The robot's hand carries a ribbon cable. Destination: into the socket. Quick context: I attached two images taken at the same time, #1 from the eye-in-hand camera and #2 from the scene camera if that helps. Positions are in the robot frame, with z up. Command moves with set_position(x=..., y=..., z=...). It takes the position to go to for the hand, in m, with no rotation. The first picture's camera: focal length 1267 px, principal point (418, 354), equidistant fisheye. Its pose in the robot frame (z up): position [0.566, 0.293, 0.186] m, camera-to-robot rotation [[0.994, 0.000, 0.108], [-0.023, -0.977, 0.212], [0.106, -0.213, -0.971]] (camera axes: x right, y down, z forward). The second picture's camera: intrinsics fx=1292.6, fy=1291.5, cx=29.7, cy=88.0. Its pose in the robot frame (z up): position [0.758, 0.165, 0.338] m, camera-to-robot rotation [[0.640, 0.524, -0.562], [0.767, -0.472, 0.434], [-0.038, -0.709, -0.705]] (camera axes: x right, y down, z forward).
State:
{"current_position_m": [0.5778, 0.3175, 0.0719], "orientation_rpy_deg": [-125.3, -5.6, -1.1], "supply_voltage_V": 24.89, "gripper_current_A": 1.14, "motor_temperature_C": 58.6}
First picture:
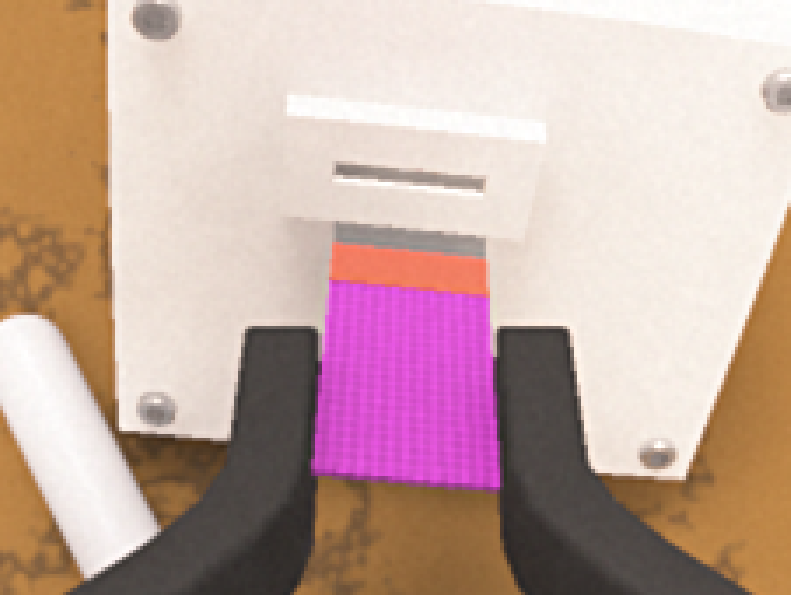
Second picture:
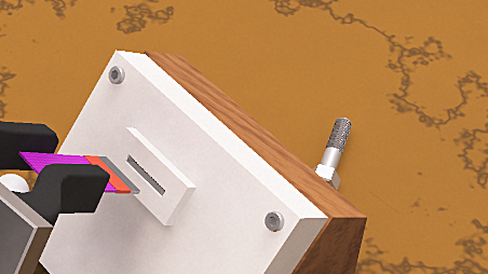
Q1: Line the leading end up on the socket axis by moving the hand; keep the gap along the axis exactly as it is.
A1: set_position(x=0.5777, y=0.3175, z=0.0719)

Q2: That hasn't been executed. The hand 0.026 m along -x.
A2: set_position(x=0.5518, y=0.3175, z=0.0719)
